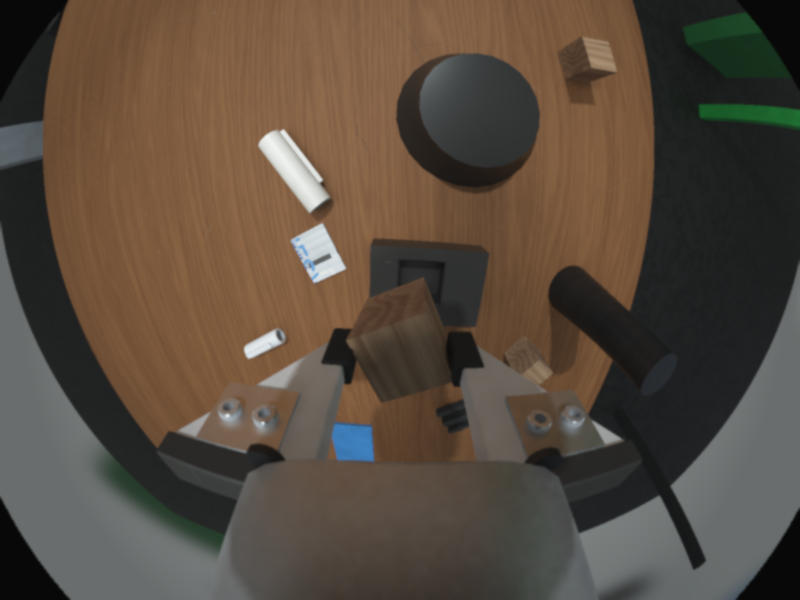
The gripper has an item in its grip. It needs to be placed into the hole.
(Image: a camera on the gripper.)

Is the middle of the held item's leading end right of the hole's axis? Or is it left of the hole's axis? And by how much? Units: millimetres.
Left, 7.3 mm
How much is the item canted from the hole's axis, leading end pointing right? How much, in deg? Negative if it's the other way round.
2
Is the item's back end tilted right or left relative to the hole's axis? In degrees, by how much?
Left, 2°
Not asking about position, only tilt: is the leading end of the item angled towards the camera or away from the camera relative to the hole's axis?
Away
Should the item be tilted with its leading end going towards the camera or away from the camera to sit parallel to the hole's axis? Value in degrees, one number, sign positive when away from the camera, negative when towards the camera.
-7
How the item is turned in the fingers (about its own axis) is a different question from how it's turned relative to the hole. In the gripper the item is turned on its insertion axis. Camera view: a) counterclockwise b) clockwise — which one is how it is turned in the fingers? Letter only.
a
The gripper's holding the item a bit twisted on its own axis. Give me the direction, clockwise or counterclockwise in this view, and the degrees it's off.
Counterclockwise, 24°
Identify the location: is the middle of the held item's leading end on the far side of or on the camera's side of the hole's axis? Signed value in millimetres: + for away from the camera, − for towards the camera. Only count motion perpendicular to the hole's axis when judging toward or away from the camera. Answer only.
-14.9
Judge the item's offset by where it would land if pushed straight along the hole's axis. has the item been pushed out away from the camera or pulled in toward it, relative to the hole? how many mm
pulled in toward the camera, 14.9 mm
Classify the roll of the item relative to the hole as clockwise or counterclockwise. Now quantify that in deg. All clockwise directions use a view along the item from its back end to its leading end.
Counterclockwise, 26°
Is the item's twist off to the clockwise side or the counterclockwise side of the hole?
counterclockwise
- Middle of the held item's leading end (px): (406, 314)
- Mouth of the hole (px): (420, 283)
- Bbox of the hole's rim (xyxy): [397, 261, 445, 304]
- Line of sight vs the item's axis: 23°
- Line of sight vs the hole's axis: 23°
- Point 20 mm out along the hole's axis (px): (423, 298)
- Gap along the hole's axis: 62.3 mm
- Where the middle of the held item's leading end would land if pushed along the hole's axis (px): (405, 259)
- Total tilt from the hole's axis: 7°
